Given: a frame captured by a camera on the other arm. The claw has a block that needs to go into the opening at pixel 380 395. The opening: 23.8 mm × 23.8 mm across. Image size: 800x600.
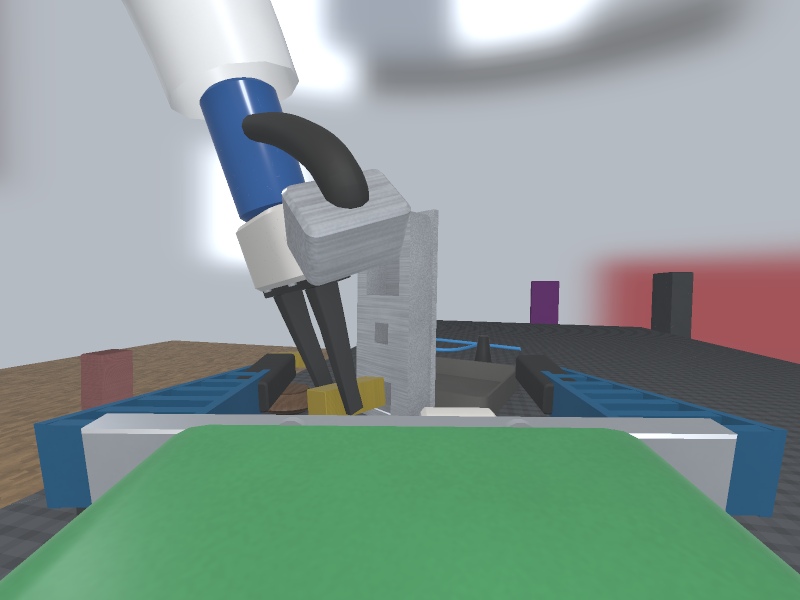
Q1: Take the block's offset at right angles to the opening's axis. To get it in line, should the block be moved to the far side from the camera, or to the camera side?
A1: To the far side from the camera, 21.5 mm.
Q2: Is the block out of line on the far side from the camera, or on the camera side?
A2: On the camera side, 21.5 mm.
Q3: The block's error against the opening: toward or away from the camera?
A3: Toward
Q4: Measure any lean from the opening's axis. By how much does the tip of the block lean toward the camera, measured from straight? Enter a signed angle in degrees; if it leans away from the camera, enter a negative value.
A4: -5°
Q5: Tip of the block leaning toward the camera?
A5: No
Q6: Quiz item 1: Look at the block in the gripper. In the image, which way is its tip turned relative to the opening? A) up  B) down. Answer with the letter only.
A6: A
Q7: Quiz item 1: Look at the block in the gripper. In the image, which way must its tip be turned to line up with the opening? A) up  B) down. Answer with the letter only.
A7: B
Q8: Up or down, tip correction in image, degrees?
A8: Down 2°
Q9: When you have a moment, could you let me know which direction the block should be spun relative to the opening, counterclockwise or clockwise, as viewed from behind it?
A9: Clockwise
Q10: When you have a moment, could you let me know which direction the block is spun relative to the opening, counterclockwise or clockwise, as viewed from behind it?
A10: Counterclockwise
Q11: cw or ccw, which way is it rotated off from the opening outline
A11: ccw
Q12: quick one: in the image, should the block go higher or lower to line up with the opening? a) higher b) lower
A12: b
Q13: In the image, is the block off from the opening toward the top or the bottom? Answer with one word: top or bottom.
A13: top
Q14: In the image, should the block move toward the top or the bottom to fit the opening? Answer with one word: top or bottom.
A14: bottom
